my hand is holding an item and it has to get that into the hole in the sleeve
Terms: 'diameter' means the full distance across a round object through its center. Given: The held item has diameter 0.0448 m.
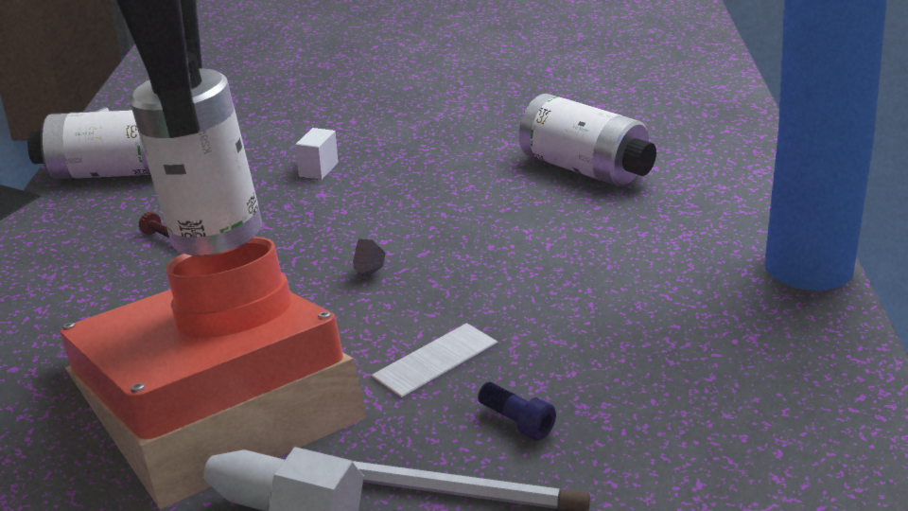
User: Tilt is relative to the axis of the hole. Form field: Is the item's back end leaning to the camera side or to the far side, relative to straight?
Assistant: The back end leans 11° to the camera side.
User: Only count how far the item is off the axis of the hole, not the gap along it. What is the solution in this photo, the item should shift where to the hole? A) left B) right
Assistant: A
